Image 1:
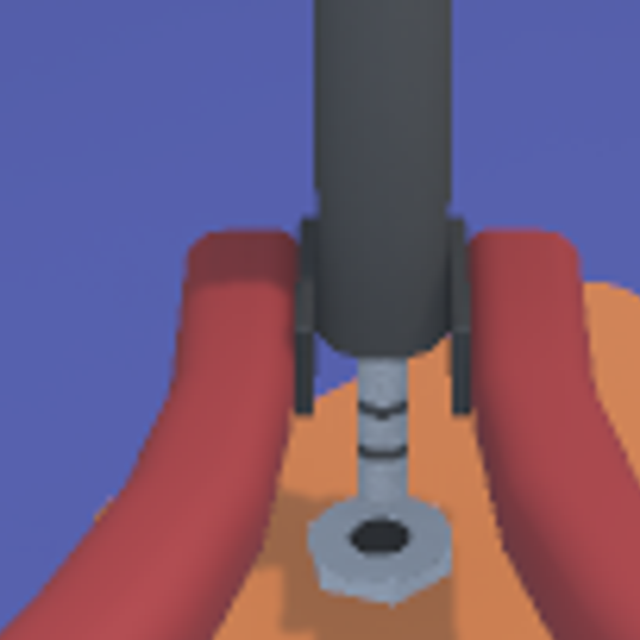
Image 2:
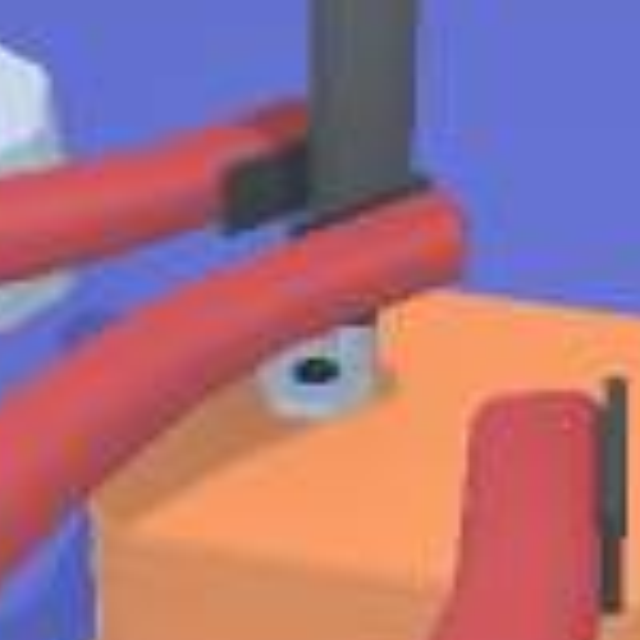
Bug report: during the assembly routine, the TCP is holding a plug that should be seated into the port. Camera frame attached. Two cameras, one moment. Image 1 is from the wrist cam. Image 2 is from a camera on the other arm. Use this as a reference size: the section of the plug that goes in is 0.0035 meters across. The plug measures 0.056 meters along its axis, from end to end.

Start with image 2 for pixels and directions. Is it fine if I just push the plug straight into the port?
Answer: No. Shift the plug 4 mm left and 2 mm to the near side. Then slide it straight in.
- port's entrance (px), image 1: [379, 537]
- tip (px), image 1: [382, 497]
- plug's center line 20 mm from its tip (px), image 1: [382, 247]
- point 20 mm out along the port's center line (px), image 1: [368, 284]
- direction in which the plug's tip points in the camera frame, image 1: [0.00, 0.90, 0.44]
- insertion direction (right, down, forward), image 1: [0.04, 0.90, 0.44]
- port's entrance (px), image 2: [316, 372]
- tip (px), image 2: [357, 355]
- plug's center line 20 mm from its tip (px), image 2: [361, 163]
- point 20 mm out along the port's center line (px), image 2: [313, 175]
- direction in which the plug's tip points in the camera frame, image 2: [-0.07, 0.85, 0.52]
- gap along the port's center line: 0 mm
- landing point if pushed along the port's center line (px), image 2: [357, 357]
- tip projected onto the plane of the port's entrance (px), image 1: [382, 500]

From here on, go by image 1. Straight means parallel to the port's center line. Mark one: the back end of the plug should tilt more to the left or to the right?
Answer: left

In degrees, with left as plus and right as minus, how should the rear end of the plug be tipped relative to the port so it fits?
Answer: +2°
